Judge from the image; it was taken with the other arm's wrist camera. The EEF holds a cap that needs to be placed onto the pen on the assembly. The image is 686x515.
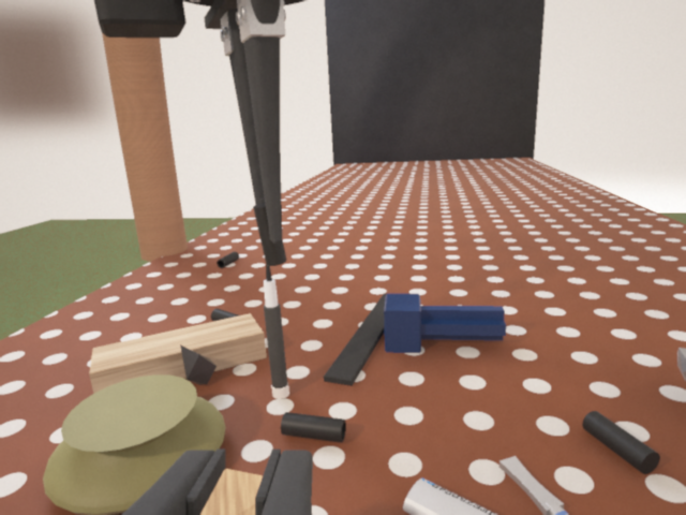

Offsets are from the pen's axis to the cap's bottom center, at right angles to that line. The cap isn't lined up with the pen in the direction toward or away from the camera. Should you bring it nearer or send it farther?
Farther
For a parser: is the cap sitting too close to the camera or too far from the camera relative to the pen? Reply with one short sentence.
It is too close to the camera.
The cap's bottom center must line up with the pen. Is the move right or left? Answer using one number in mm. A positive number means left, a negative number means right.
5
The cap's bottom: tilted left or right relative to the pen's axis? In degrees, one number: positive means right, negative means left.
6
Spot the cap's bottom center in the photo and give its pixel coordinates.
(276, 262)
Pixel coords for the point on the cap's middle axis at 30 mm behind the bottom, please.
(264, 205)
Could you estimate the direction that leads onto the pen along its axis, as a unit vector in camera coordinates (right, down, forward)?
[0.05, 0.96, 0.29]
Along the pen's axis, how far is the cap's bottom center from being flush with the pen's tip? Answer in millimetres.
2 mm
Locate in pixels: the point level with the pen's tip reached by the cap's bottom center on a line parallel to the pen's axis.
(276, 266)
